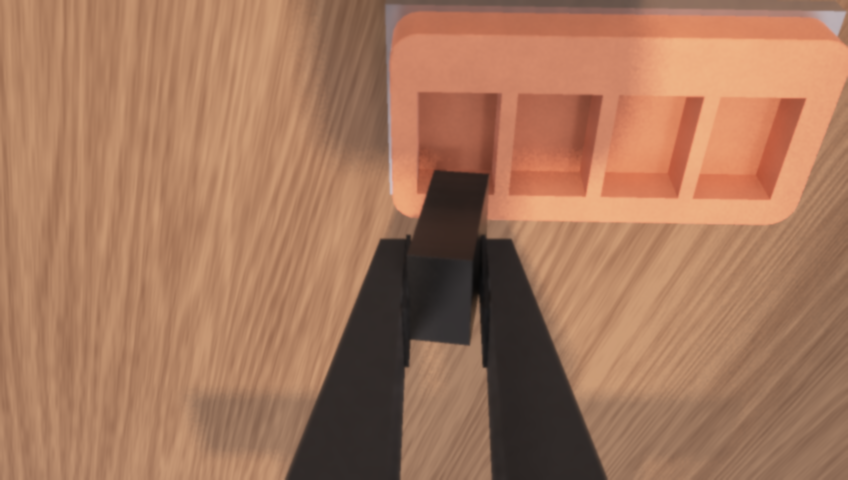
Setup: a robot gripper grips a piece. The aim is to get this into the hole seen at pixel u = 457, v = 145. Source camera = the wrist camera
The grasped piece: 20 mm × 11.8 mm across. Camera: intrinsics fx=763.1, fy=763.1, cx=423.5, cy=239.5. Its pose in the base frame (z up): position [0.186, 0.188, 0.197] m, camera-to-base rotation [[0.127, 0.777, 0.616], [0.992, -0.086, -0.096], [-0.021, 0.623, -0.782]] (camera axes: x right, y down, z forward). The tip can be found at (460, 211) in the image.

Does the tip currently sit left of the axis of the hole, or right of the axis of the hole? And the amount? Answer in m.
Right, 0.0004 m

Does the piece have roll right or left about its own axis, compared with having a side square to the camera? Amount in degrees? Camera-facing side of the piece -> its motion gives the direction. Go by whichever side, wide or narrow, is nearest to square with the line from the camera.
Left, 10°

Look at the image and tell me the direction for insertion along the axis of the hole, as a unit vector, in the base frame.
[0.00, 0.00, -1.00]

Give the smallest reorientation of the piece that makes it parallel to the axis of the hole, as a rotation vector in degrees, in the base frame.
[-8, 5, 0]

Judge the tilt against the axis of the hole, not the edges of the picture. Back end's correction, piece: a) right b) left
a

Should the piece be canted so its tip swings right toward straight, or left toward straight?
Left

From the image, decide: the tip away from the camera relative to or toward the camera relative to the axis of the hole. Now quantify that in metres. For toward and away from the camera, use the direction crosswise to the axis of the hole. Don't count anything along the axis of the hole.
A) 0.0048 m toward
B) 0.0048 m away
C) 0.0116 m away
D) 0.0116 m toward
C

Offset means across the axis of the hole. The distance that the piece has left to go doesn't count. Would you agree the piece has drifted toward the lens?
No

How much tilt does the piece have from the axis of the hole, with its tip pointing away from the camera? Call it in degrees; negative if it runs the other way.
5

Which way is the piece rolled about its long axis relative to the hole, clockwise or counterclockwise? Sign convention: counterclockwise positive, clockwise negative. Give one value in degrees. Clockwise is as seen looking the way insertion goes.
1

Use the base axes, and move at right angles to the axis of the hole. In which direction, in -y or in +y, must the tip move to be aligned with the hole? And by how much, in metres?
+y, 0.0005 m

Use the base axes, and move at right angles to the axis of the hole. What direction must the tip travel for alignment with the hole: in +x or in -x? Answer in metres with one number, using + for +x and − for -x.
-0.0116

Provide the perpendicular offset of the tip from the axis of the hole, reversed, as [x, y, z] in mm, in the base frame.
[-11.6, 0.5, 0.0]

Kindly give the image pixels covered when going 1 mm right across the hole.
4.6

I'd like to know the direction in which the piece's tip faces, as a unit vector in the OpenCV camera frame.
[0.16, -0.55, 0.82]

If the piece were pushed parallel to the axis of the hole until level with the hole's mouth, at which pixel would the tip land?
(460, 189)

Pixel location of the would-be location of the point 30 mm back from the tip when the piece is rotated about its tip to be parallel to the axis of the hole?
(463, 306)

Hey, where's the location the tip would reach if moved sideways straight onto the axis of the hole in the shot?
(457, 167)

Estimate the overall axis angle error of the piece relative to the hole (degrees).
9°
